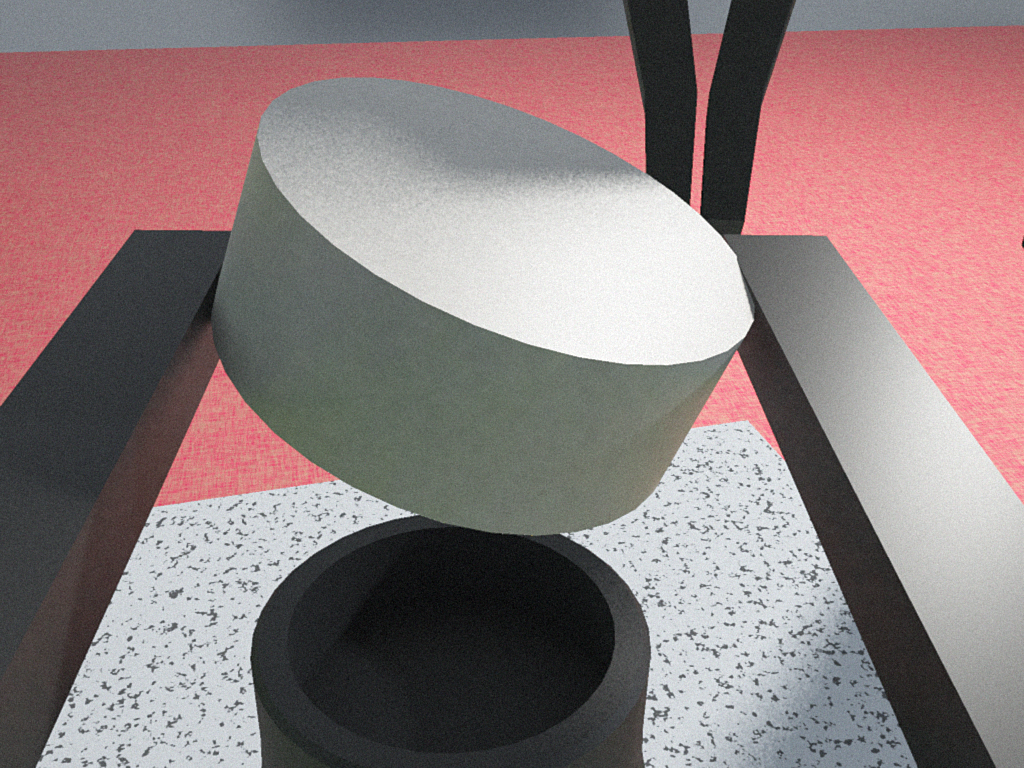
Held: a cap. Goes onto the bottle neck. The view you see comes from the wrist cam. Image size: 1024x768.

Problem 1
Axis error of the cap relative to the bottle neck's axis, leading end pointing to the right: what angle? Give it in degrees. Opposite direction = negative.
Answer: -19
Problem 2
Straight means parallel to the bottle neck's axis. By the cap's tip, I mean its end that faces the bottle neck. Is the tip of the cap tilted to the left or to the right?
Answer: The tip is tilted to the left.
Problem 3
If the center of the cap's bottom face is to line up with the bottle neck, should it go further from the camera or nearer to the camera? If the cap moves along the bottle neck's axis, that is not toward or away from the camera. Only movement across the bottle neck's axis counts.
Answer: Nearer
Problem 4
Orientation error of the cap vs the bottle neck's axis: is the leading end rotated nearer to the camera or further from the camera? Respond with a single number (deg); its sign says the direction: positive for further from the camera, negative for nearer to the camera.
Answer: +6
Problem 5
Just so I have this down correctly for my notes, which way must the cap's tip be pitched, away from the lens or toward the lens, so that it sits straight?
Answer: Toward
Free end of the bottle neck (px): [452, 625]
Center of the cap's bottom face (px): [450, 364]
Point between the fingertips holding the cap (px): [482, 266]
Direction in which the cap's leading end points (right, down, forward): [-0.35, 0.77, 0.53]
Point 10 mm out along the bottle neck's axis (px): [451, 565]
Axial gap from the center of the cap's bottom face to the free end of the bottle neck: 37 mm
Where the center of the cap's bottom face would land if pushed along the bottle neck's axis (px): [453, 602]
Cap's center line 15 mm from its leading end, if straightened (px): [449, 247]
